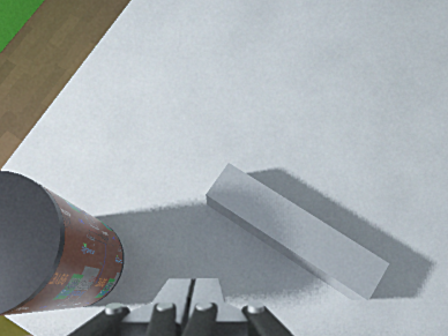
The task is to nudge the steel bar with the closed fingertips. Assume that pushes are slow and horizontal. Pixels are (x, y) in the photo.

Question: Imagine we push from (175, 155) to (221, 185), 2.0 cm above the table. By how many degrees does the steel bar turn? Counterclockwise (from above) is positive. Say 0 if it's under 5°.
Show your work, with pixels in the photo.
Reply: In the photo, it goes mostly right.
The center of mass is at (290, 231).
The push's line passes through the center of mass.
Pushing right, through the center of mass, slides it with almost no turn.
Answer: 0
